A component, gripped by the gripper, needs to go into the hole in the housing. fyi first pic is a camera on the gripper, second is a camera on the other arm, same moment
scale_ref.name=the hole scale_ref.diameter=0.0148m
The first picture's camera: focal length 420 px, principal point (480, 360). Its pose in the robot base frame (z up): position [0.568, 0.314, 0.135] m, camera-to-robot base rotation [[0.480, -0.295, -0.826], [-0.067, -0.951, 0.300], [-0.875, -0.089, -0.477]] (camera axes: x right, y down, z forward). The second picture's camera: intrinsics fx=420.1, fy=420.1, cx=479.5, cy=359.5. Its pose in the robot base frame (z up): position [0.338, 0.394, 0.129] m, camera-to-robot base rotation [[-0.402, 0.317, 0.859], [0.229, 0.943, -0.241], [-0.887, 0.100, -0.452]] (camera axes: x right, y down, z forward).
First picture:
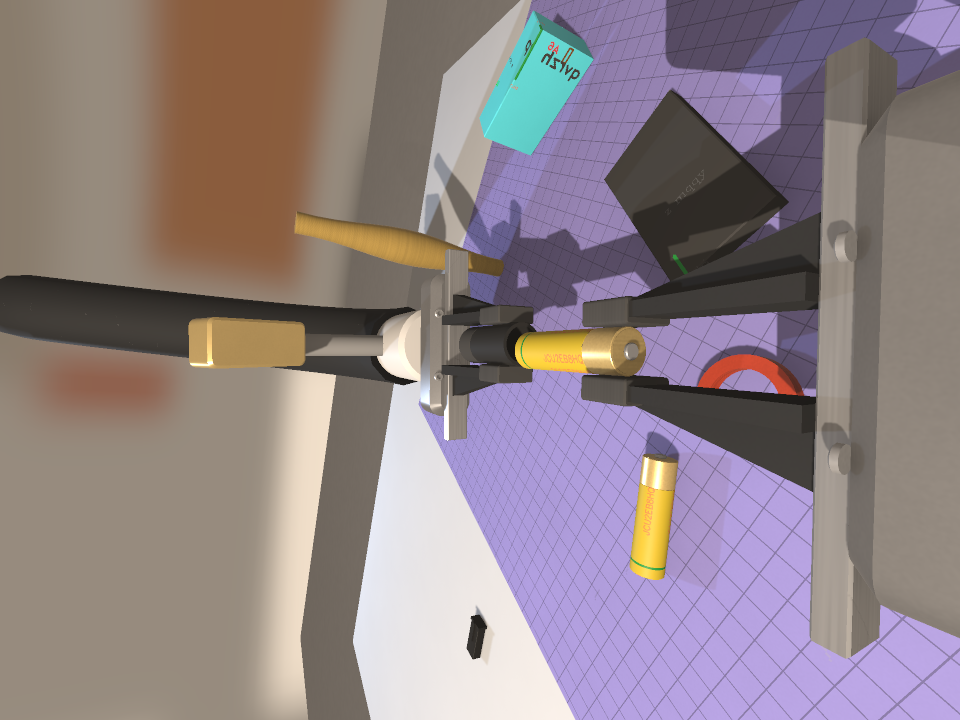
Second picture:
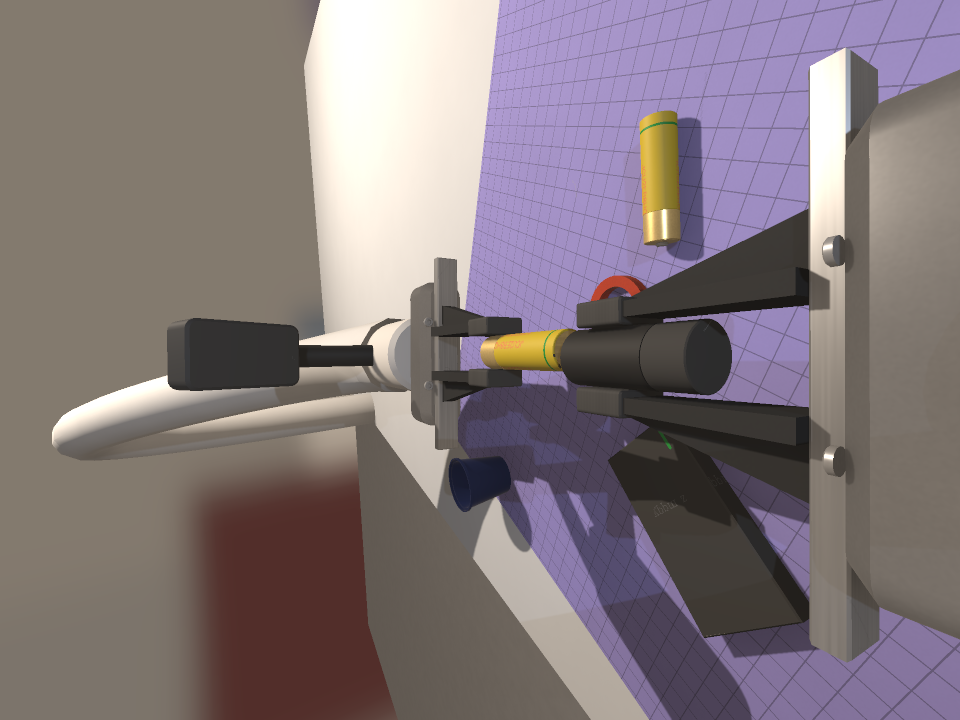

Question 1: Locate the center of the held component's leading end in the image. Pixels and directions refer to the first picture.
(529, 350)
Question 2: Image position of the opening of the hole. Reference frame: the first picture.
(522, 344)
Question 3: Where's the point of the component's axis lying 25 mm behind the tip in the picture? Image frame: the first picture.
(571, 350)
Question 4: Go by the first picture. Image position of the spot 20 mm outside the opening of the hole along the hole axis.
(552, 343)
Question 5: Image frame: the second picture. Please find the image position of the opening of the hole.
(582, 357)
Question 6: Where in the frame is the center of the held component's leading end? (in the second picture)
(570, 350)
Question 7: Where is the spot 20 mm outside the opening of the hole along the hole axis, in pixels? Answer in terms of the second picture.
(543, 357)
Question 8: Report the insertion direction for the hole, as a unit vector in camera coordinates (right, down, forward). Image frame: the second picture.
[0.47, 0.00, -0.88]
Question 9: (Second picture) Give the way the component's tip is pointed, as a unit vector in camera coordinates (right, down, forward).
[0.47, 0.00, -0.88]
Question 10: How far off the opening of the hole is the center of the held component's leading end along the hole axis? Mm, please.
5.4 mm
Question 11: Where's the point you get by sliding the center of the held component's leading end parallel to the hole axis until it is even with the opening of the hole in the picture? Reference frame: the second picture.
(581, 349)
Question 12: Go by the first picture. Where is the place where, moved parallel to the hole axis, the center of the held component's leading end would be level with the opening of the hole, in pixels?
(522, 350)
